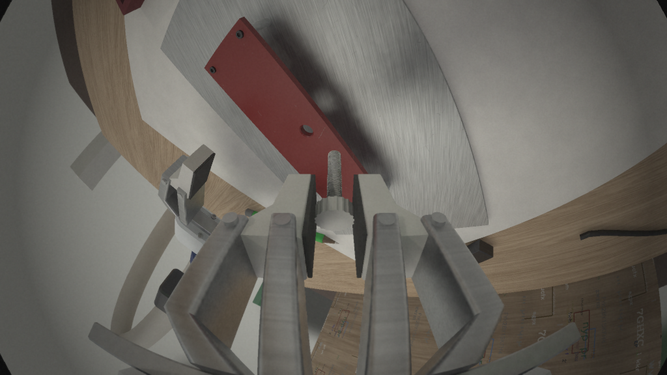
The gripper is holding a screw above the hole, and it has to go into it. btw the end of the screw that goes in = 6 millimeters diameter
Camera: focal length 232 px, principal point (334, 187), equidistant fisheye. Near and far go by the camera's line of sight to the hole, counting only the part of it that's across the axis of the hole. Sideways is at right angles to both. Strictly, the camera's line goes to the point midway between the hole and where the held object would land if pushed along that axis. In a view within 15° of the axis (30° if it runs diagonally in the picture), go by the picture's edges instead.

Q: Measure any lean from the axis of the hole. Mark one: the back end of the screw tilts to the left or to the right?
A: right

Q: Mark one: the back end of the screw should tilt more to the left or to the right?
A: left

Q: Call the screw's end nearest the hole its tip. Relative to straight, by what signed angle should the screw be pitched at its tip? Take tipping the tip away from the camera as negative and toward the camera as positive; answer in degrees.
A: +12°

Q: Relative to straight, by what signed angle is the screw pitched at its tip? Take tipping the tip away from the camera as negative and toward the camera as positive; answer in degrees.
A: -12°

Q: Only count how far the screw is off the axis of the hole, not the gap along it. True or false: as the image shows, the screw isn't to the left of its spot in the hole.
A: True

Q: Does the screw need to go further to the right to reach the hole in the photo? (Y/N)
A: N
